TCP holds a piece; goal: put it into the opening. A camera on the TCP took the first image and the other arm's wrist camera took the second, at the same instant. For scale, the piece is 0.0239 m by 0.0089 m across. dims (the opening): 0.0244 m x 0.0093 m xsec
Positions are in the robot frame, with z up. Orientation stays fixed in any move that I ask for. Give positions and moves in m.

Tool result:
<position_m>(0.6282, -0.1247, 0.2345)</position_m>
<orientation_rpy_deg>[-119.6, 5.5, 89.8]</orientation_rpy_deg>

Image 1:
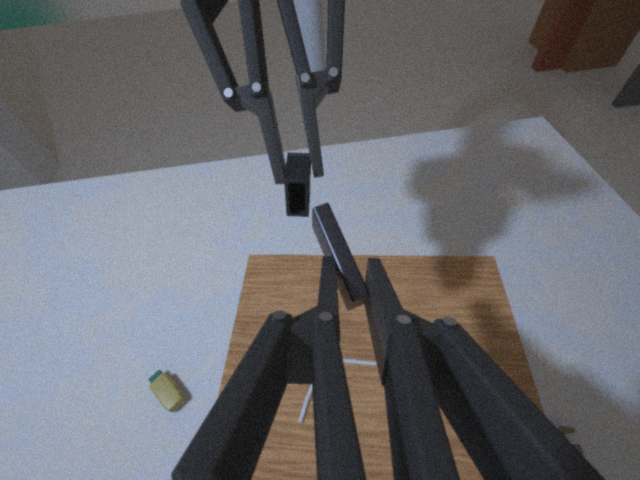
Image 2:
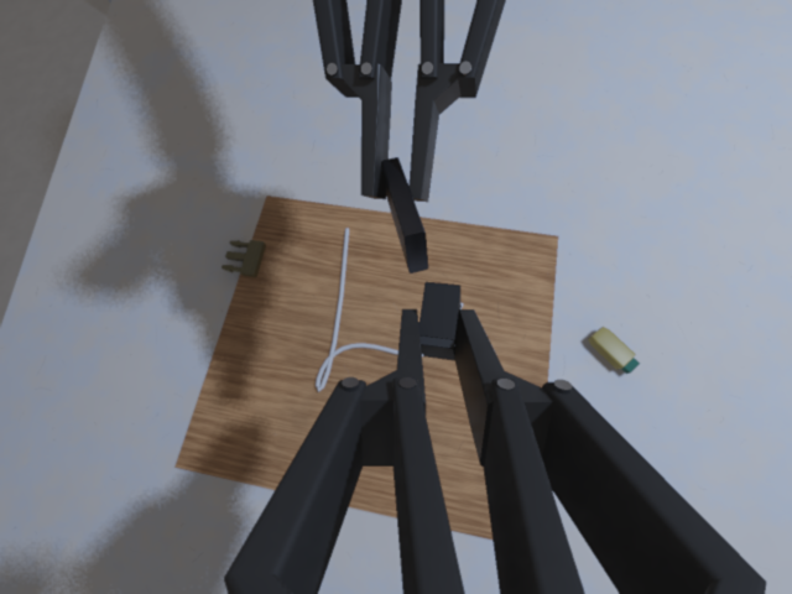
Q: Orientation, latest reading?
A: [-119.6, 5.5, 89.8]
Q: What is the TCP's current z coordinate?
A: 0.2345 m
